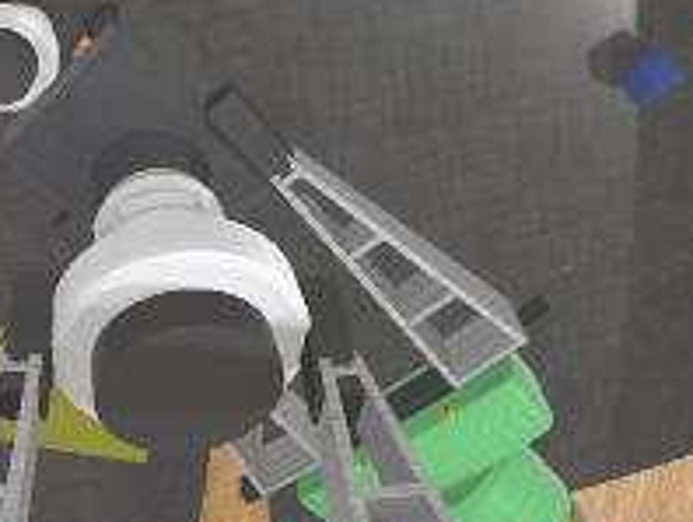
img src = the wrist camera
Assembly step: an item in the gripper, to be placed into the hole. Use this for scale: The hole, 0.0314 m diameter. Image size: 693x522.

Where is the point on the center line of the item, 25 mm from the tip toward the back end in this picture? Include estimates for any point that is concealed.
(168, 278)
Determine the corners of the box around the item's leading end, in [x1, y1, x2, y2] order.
[102, 168, 210, 256]
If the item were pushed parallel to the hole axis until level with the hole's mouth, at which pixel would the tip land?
(156, 188)
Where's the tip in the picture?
(156, 214)
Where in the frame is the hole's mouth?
(150, 183)
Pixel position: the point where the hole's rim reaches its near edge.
(150, 129)
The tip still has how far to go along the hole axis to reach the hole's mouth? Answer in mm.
11 mm
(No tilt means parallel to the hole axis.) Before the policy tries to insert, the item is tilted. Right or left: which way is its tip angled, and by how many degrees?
Left, 6 degrees
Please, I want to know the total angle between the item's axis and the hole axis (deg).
6
